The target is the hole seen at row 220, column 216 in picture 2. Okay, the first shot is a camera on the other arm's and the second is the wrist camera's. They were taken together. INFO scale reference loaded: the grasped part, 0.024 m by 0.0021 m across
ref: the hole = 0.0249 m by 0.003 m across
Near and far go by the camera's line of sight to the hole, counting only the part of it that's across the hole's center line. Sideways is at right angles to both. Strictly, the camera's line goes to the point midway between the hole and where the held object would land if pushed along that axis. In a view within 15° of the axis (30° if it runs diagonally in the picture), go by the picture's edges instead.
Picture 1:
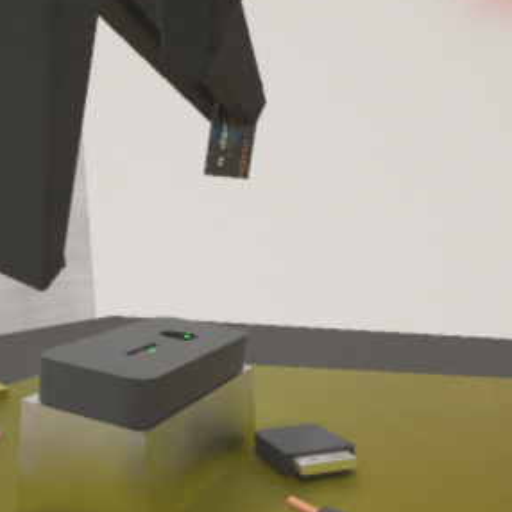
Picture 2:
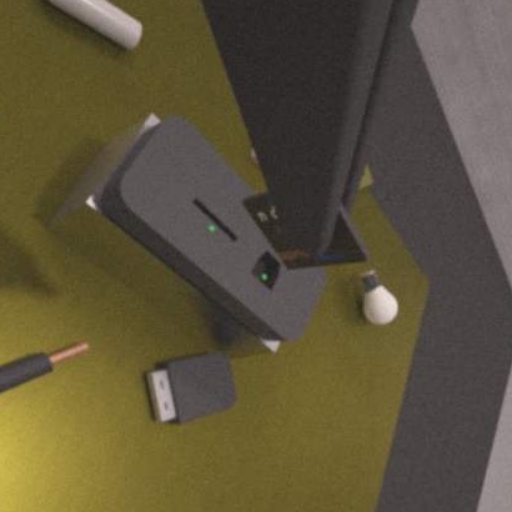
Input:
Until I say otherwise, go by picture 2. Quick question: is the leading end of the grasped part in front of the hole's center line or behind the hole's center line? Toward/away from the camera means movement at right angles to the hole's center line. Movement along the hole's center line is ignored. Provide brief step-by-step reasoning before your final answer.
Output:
Picture 2: leading end at (267, 235), hole at (216, 220)
Picture 1: leading end at (226, 177), hole at (142, 348)
Let g be the gap along the axis, d the offset away from picture 2's camera, and s the offset downward in picture 2
s ≈ 8.9 mm
In picture 2 it looks 12.6 mm out along the axis: 0.58 g + 0.81 d - 0.03 s = 12.6
In picture 1 it looks 59.2 mm out along the axis: 0.97 g + 0.22 d + 0.11 s = 59.2
Solving: g = 67.4 mm, d = -32.3 mm
Answer: In front
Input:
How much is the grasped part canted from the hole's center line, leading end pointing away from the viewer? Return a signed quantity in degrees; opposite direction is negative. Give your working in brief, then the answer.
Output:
If it were straight, the grasped part would be seen about 41° from end-on
It's seen about 38° from end-on
Its rear end leans 41 - 38 = 3° toward the viewer, so its leading end points away from the viewer
Answer: 3
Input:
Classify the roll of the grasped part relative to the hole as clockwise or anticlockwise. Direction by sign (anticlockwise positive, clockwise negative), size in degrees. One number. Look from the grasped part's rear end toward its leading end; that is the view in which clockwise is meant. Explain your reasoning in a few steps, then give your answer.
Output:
Across its leading end, its midline runs from (242, 200) to (289, 267)
Matched to the hole, that would run from (237, 206) to (293, 261)
So it's rolled about 12° clockwise
Answer: -12
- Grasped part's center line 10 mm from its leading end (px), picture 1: (231, 146)
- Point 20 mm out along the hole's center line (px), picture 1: (147, 298)
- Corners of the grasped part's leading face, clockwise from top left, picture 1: (203, 175), (243, 178), (248, 179), (208, 175)
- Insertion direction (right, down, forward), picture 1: [-0.09, 0.97, 0.21]
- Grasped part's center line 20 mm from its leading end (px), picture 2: (314, 226)
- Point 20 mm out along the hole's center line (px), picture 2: (244, 212)
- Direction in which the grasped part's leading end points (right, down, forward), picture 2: [-0.70, -0.05, 0.72]
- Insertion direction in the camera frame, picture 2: [-0.72, -0.02, 0.69]
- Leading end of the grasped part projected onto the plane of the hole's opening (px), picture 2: (155, 260)
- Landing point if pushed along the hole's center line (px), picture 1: (204, 372)
